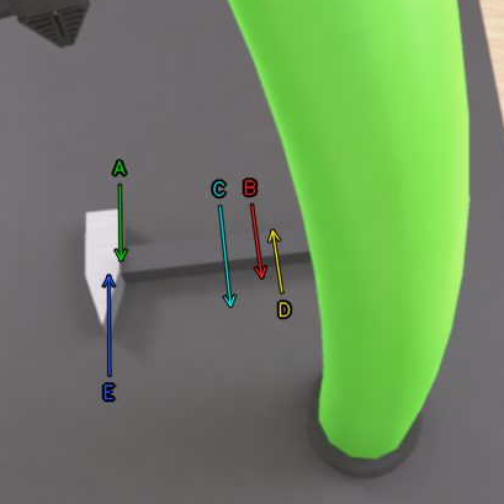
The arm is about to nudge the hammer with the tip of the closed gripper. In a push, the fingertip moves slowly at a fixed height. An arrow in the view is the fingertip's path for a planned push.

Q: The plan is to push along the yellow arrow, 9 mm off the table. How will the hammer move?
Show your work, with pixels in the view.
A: The push goes from (281, 292) to (272, 230).
In the view, it goes mostly up.
The center of mass is at (121, 260).
The push's line passes right of the center of mass.
Pushing up, right of the center of mass, turns it counterclockwise.
Answer: It slides, and turns counterclockwise by about 15° (seen from above).
